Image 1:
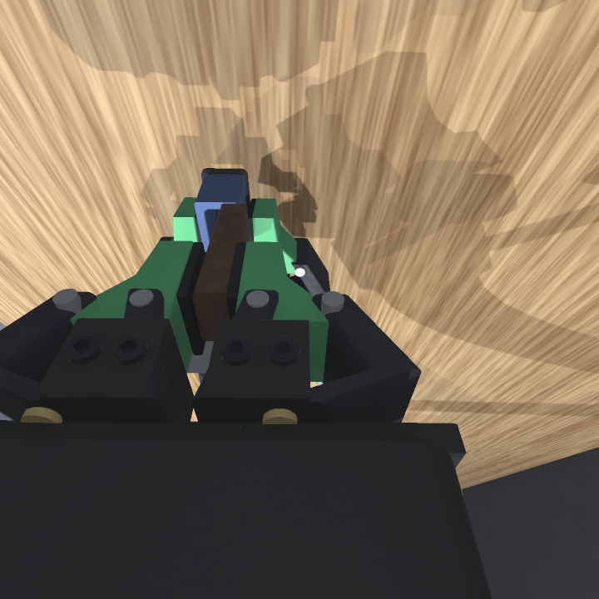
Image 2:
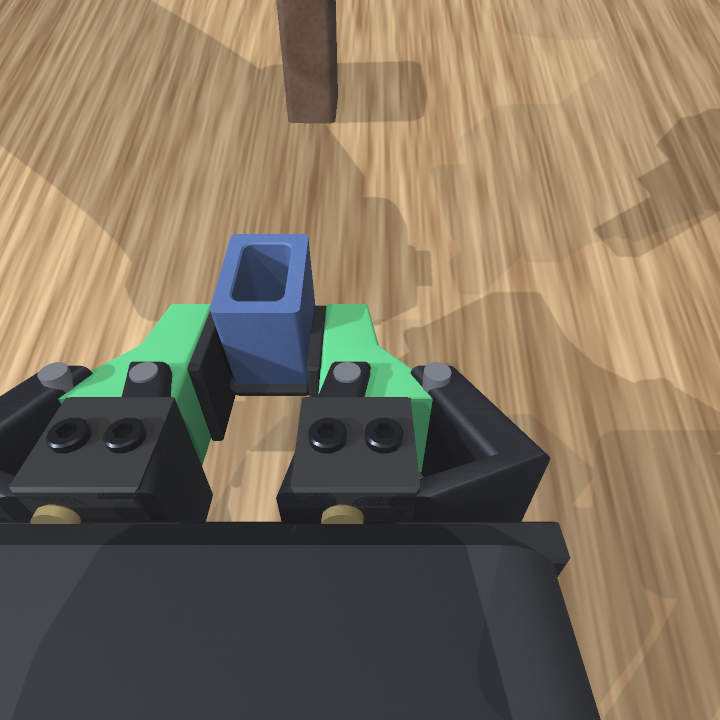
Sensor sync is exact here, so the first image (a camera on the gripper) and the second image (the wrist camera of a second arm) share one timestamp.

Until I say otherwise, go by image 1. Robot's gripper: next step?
Tilt the grasped rectangular peg's back end 5° away from the viewer, pivoting on its tip. Shift the grasped rectangular peg 5.2 mm to the left and 19.7 mm away from the viewer. Then slide it straight in.
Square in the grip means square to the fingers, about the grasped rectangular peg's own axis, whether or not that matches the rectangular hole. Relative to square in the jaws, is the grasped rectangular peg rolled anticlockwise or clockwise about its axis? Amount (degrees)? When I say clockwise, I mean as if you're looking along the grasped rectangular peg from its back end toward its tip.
0°
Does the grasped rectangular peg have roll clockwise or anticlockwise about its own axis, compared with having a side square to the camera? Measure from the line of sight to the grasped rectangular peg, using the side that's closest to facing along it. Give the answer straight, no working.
anticlockwise
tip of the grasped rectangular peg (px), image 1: [236, 225]
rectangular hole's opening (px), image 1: [219, 228]
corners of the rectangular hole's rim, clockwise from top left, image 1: [203, 209], [229, 209], [234, 246], [210, 245]
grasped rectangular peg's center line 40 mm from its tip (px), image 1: [216, 307]
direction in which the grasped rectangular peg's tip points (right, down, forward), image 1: [-0.01, -0.65, 0.76]
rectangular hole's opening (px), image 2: [262, 270]
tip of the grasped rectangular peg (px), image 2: [314, 108]
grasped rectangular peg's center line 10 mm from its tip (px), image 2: [310, 41]
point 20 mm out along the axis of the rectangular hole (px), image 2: [242, 172]
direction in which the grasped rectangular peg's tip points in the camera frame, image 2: [-0.01, 0.69, 0.72]
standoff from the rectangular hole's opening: 22.9 mm
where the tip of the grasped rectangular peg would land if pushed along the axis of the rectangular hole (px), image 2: [322, 218]
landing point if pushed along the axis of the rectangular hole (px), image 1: [243, 189]
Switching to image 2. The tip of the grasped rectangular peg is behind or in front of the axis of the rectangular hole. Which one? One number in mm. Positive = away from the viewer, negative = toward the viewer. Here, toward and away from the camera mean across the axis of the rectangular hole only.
15.2
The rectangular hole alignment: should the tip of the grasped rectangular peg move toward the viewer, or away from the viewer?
toward
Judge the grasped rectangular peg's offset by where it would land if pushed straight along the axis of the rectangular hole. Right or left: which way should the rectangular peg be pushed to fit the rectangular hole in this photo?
It should be pushed to the left.
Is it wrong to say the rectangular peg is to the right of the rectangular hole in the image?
No
